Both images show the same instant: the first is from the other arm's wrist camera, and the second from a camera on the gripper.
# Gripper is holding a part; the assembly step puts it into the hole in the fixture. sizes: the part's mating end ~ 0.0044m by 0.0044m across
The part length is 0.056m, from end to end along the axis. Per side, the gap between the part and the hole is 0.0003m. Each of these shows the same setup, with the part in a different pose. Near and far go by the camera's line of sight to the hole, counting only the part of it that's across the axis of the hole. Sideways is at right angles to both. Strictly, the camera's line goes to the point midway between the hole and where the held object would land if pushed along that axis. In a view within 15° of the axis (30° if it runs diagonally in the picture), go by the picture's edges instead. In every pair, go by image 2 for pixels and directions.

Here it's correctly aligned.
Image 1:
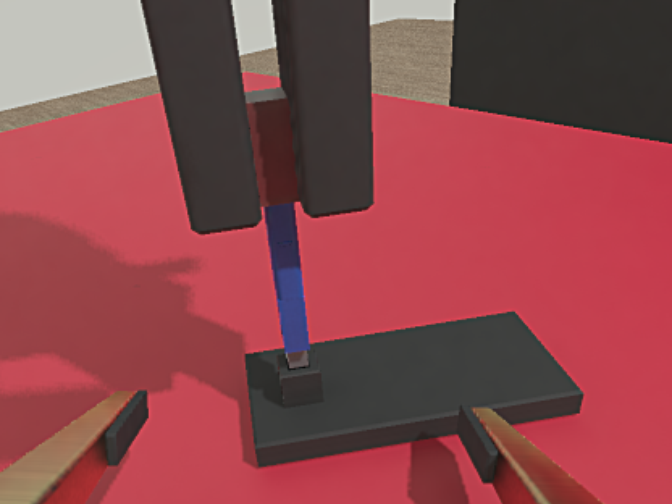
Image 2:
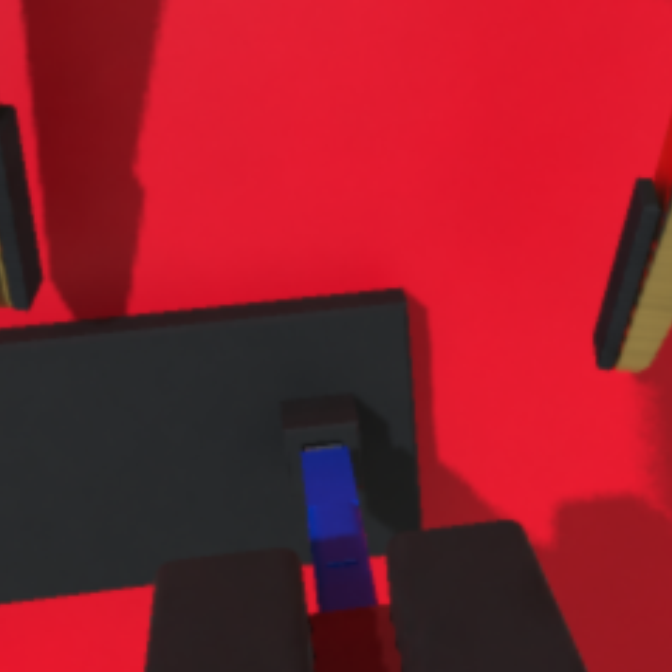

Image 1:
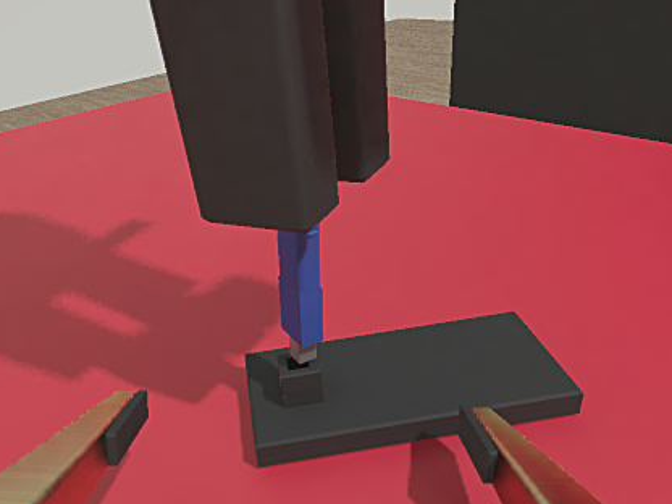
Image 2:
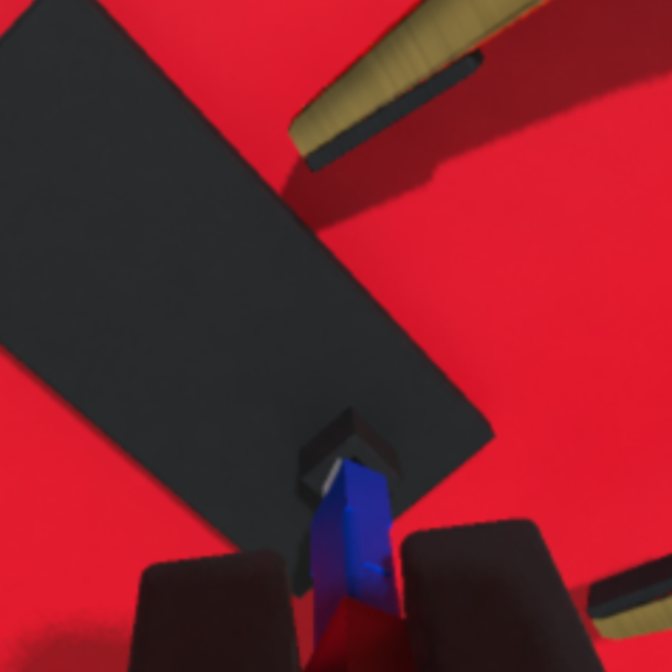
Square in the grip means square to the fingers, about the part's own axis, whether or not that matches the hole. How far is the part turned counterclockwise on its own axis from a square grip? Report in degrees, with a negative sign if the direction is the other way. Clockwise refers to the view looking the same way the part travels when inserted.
-31
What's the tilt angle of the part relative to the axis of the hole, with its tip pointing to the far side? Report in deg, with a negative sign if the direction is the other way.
+3
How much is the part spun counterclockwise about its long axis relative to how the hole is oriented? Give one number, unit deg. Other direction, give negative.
+22
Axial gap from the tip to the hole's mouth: 1.3 mm

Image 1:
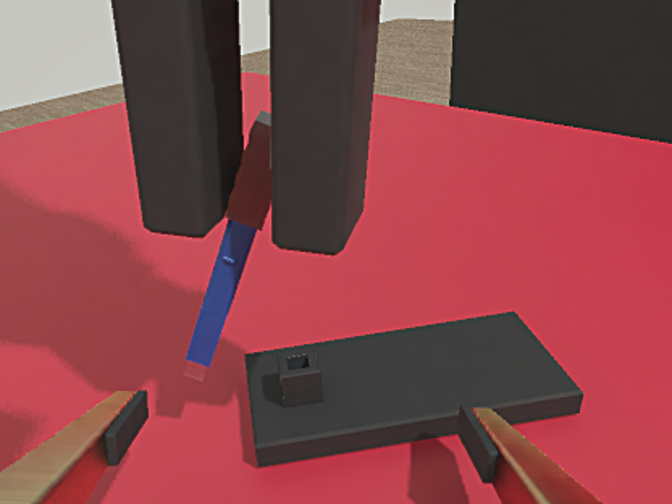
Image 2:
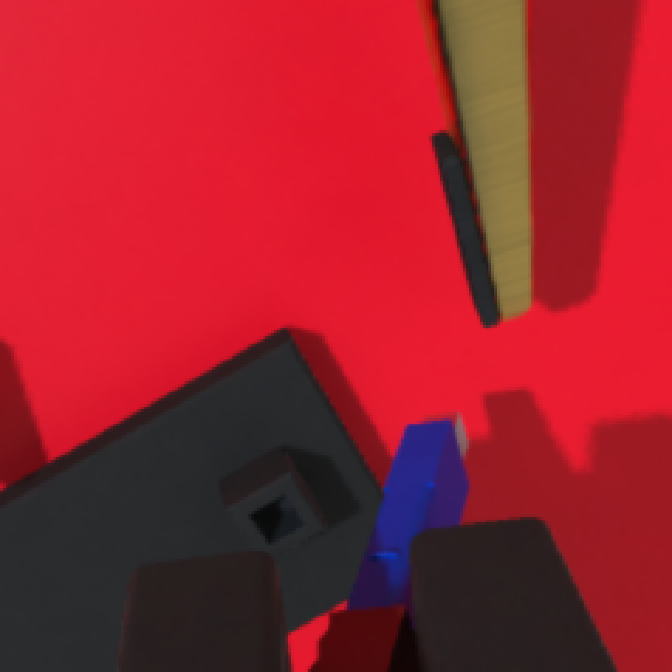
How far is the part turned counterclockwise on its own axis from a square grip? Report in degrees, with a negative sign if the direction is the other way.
+12
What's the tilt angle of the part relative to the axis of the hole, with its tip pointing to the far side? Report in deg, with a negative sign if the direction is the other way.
0
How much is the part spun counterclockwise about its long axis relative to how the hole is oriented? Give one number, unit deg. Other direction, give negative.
-12
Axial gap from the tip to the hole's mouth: 1.7 mm
